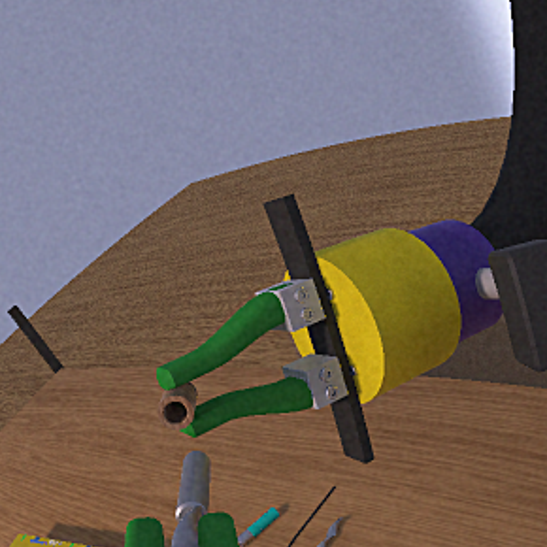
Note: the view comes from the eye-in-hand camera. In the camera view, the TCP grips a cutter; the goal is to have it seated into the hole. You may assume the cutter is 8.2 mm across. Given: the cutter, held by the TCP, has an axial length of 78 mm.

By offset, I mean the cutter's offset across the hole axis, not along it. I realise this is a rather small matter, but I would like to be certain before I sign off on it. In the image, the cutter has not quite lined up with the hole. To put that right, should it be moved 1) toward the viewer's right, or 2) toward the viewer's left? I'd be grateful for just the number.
2

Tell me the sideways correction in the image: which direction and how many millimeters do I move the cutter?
Left, 10 mm

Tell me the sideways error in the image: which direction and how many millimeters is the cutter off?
Right, 10 mm
